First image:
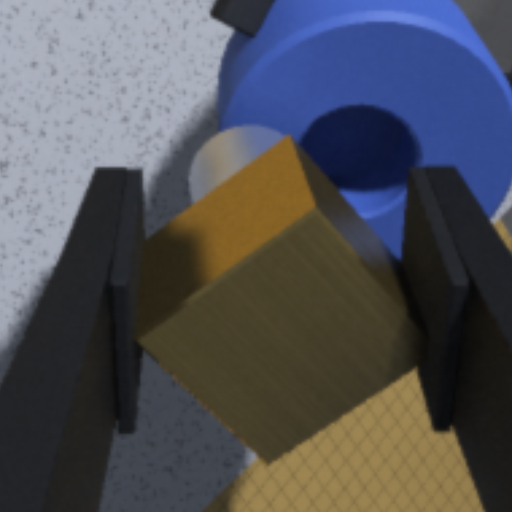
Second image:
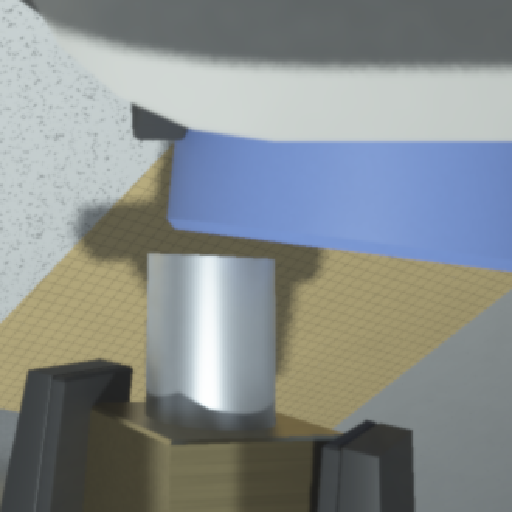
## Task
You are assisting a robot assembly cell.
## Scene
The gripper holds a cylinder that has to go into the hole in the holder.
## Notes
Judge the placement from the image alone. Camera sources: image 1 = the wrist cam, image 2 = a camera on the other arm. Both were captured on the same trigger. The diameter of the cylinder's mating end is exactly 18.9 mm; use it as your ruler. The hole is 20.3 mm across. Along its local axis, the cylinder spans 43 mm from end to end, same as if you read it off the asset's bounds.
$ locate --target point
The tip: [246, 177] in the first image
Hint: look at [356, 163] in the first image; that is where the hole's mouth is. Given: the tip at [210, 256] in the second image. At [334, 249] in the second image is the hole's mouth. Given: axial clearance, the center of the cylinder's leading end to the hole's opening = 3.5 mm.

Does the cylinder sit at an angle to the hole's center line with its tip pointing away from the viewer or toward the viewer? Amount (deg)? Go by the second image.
Away, 1°
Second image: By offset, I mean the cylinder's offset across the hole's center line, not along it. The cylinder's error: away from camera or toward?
Away from the camera.
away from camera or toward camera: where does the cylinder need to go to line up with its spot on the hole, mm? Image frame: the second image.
toward camera, 6.1 mm
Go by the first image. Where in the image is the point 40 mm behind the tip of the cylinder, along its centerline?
[286, 330]
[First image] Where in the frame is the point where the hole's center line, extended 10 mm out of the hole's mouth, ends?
[364, 193]
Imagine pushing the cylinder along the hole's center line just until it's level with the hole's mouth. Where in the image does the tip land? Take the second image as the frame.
[213, 233]
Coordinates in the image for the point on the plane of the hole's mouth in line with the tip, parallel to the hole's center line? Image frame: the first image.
[246, 167]
